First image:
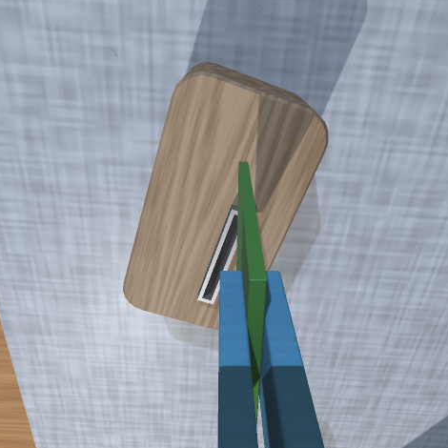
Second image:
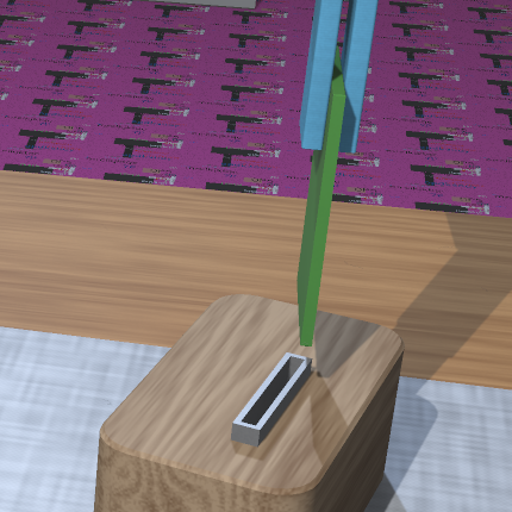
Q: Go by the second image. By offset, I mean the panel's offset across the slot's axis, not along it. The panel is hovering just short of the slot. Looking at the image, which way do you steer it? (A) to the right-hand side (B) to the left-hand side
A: B

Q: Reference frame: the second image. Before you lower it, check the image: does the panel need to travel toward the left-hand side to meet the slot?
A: Yes

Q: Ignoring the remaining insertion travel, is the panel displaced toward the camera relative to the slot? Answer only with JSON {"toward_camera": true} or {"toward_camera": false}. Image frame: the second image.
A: {"toward_camera": false}

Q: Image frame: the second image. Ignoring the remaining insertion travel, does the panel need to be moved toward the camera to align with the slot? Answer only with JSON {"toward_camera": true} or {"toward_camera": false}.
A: {"toward_camera": true}

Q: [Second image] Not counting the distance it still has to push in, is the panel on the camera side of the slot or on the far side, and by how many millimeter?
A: On the far side, 23 mm.

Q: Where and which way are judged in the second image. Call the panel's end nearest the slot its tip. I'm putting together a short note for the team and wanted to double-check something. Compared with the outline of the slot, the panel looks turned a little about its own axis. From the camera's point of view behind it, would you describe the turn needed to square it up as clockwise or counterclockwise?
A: Clockwise
